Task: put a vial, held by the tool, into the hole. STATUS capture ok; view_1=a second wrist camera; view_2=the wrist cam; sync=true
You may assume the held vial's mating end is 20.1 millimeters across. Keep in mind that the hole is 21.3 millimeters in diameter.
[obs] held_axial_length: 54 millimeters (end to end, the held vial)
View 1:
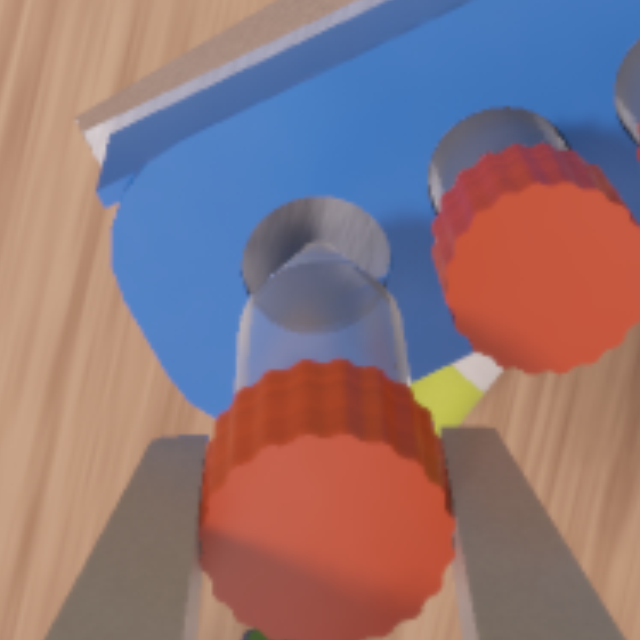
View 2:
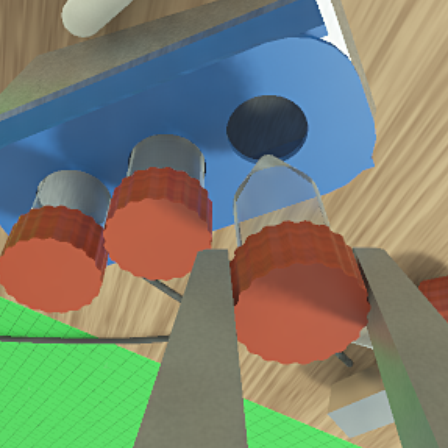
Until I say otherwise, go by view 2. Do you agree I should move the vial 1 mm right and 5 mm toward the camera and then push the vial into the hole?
No. Tilt the vial's back end 3 deg left and 3 deg away from the camera, pivoting on its tip. Then make that move, and slide it straight in.
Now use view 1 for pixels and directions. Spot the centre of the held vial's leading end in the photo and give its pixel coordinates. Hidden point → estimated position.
(318, 257)
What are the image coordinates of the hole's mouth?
(316, 266)
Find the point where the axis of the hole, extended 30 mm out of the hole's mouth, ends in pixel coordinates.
(330, 383)
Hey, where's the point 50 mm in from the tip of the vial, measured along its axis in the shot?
(326, 516)
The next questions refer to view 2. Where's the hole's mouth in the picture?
(267, 131)
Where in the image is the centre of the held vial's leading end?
(267, 163)
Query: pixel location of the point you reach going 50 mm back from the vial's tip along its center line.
(297, 301)
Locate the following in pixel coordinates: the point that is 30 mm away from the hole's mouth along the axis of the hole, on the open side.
(275, 202)
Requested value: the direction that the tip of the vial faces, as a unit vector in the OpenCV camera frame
[-0.04, -0.51, 0.86]
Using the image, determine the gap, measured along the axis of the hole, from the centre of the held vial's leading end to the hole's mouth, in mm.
7 mm
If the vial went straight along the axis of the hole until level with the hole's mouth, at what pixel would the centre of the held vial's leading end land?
(266, 147)
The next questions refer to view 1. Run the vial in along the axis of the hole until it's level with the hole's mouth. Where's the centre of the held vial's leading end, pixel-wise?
(315, 233)
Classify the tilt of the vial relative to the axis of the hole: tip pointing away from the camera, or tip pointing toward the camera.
toward
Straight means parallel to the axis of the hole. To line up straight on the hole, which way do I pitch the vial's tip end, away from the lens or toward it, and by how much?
Away from the lens, 3°
